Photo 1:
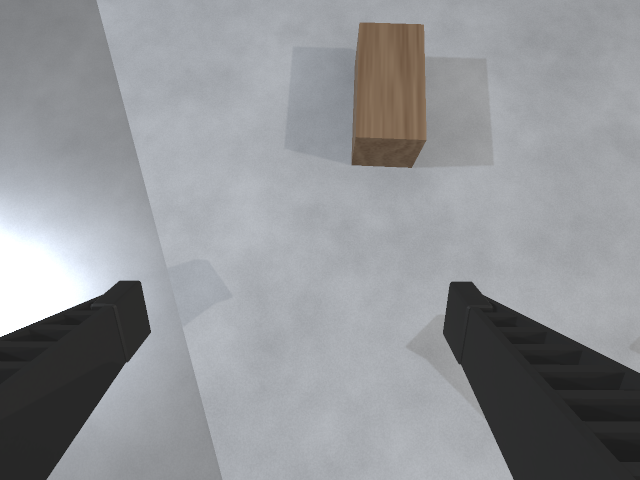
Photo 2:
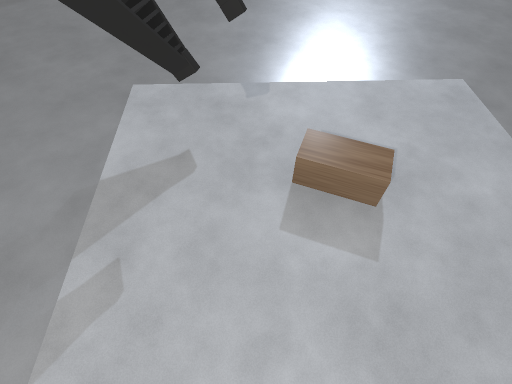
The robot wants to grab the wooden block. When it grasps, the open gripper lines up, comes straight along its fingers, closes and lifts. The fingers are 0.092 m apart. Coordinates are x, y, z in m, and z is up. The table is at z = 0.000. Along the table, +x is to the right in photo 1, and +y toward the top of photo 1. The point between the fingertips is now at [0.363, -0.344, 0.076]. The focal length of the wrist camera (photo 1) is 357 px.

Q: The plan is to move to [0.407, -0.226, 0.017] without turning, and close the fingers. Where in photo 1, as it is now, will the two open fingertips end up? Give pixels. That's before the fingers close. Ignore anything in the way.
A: [303, 96] and [471, 95]

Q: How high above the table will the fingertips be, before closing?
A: 0.017 m

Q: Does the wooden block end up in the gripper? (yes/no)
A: yes

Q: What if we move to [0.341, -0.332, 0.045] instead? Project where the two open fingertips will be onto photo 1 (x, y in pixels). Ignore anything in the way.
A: [131, 281] and [360, 282]
